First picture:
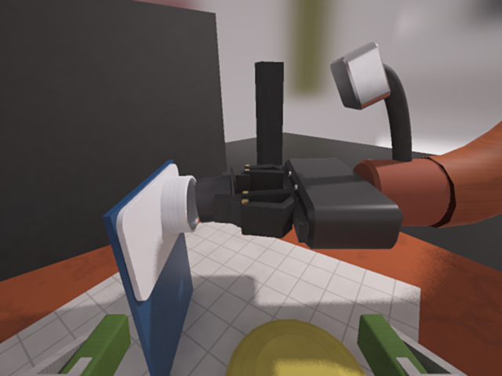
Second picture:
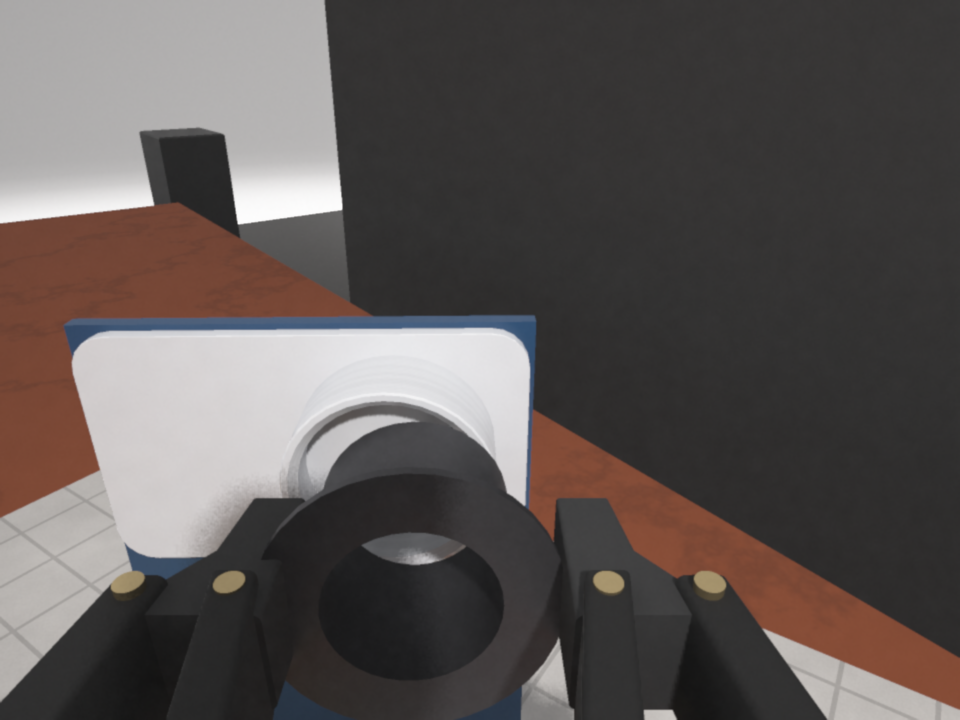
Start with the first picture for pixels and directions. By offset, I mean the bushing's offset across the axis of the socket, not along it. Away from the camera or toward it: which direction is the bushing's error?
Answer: Away from the camera.
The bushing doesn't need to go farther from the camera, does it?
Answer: No, it doesn't.
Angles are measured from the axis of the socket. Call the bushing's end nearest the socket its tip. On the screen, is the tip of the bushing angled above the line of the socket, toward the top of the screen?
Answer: No
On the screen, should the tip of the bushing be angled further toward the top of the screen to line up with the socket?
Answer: Yes
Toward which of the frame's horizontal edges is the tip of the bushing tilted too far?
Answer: Toward the bottom edge
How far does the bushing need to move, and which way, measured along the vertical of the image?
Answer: 3 mm toward the bottom
